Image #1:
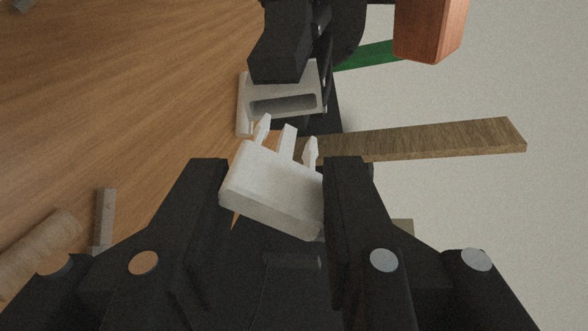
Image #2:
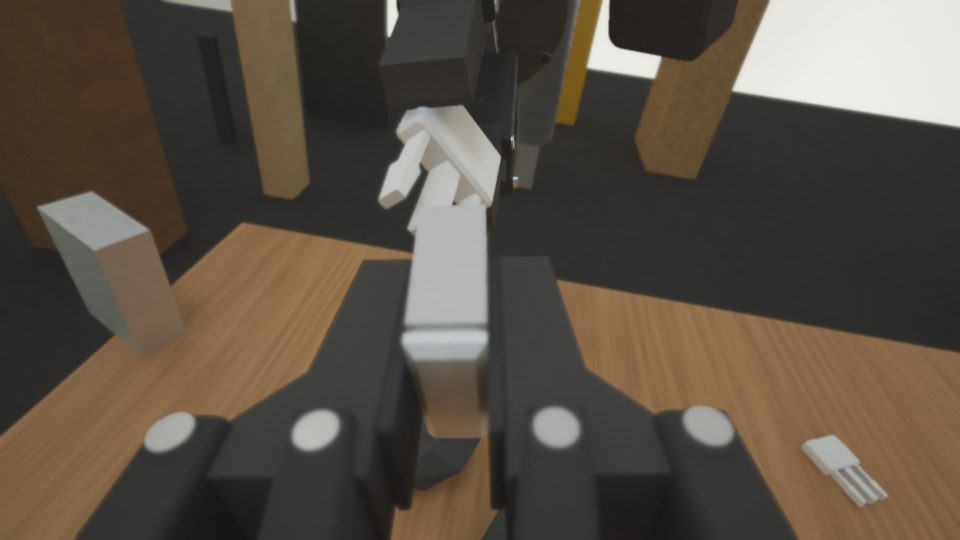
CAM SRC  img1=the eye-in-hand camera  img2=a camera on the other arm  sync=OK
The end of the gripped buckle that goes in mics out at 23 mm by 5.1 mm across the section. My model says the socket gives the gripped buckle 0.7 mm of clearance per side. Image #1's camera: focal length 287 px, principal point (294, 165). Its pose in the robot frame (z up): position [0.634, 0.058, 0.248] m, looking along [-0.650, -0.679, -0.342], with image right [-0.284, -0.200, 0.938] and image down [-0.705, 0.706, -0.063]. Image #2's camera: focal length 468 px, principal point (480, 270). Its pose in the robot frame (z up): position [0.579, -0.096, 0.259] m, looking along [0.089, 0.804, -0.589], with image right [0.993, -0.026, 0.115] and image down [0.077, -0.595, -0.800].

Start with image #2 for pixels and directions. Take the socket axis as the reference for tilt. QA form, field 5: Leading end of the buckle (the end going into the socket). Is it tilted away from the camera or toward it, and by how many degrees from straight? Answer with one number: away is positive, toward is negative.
-4°

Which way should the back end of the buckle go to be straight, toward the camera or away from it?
Toward the camera, by 4°.

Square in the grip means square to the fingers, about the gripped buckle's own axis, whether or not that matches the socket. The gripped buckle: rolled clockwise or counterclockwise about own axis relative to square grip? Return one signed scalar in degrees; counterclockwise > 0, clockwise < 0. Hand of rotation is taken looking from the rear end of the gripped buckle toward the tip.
-28

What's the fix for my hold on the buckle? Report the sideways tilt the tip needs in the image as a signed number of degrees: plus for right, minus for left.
8°

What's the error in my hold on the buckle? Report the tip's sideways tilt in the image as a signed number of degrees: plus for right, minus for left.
-8°

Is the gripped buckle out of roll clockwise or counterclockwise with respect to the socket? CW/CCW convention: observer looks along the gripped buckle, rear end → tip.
Clockwise

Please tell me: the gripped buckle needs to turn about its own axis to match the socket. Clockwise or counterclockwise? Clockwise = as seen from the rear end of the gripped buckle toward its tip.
Counterclockwise
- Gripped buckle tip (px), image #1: (288, 130)
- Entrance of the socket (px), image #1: (283, 105)
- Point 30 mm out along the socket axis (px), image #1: (281, 159)
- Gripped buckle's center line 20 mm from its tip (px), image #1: (281, 162)
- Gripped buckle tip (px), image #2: (424, 233)
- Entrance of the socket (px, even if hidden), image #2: (458, 264)
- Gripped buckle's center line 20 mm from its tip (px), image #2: (444, 175)
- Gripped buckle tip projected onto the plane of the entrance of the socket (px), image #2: (421, 261)
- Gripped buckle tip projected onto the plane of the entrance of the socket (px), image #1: (288, 119)

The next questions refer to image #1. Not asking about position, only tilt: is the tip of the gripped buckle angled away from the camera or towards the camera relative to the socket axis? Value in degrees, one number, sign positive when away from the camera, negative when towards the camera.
7

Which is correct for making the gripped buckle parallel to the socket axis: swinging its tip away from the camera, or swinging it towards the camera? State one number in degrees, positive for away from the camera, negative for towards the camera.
-7

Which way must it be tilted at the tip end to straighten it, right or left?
left

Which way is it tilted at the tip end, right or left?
right
